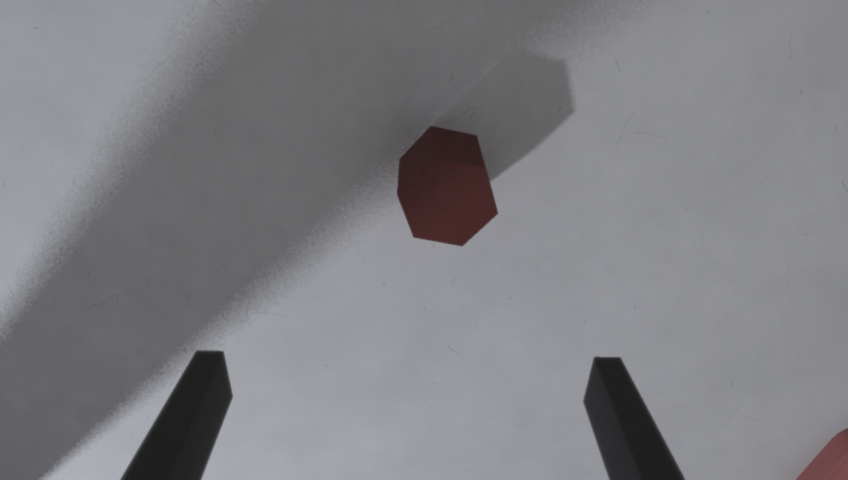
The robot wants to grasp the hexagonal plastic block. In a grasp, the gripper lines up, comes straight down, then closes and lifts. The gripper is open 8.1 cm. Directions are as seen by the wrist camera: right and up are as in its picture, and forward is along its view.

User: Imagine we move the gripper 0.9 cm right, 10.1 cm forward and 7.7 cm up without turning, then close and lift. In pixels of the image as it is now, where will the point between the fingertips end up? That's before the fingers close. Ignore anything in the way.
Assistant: [438, 127]

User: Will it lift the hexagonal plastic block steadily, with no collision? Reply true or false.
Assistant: false
